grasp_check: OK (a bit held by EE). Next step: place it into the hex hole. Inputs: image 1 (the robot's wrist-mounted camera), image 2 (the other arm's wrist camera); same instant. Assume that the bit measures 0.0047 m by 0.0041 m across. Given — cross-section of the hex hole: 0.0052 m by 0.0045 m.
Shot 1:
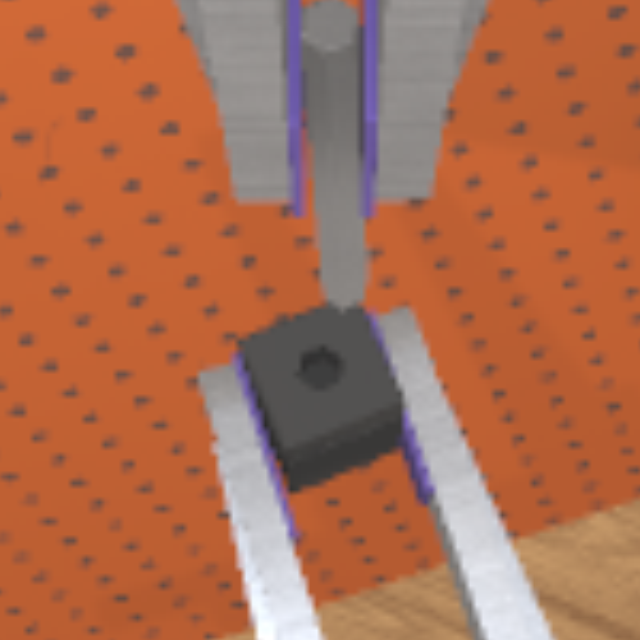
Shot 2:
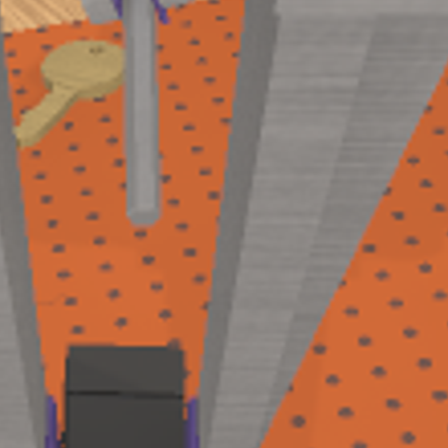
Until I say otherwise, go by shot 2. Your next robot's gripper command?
Move the bit 3.1 mm left and 0.6 mm towards the camera. Then slide it straight in.
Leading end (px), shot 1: (345, 288)
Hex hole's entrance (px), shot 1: (320, 368)
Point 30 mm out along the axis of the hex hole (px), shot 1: (314, 283)
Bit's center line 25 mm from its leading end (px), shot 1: (339, 193)
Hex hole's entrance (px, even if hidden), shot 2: (121, 372)
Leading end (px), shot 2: (143, 217)
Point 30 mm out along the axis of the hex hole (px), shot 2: (119, 176)
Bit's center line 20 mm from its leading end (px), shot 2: (141, 100)
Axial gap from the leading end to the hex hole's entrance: 23.8 mm
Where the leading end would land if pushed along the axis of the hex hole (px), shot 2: (146, 374)
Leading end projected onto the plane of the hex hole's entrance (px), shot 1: (346, 354)
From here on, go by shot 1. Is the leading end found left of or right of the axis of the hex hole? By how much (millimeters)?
2.9 mm right
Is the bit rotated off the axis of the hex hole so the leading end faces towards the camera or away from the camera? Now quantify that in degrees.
1° towards
